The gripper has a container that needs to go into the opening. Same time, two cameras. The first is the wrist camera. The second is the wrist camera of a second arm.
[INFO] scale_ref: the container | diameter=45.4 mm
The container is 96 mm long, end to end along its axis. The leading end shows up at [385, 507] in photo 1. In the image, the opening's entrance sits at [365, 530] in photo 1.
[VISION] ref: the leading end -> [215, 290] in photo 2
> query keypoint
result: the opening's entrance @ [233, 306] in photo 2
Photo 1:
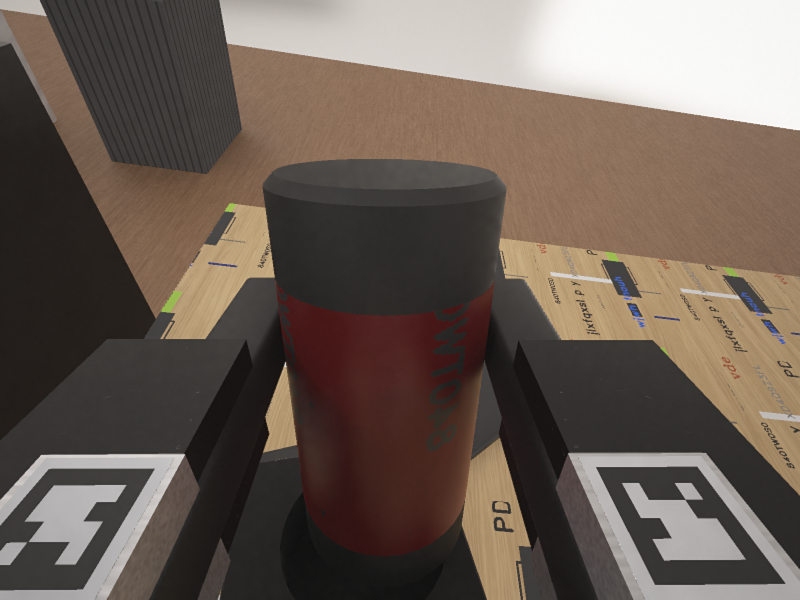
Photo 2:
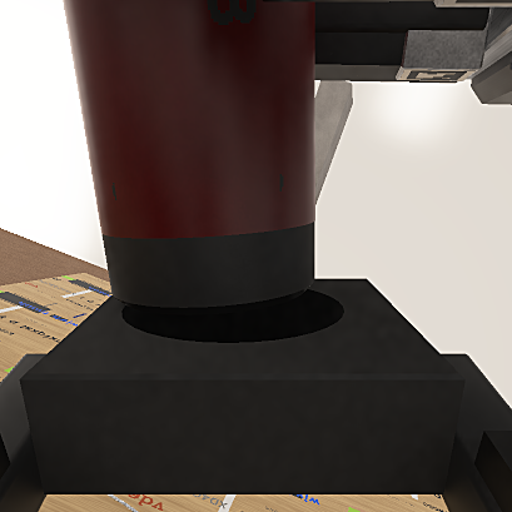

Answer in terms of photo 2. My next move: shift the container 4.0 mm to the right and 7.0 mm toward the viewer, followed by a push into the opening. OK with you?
No. Swing the container's tail end 2.8 degrees to the right, pivoting on its leading end. Then make that move, and guide it straight in.
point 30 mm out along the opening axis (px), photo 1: [361, 459]
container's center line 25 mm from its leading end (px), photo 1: [385, 445]
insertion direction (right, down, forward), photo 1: [-0.01, 0.88, 0.48]
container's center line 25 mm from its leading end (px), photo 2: [205, 171]
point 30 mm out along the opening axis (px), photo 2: [231, 154]
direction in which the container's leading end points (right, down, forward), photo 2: [0.05, 0.92, 0.39]
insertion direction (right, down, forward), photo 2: [0.00, 0.92, 0.40]
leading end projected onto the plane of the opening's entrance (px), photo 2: [215, 298]
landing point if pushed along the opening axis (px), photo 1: [385, 511]
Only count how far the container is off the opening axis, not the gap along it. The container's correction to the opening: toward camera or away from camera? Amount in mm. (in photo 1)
Toward camera, 5.2 mm.
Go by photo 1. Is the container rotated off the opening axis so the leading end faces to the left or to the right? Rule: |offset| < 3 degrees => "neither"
neither
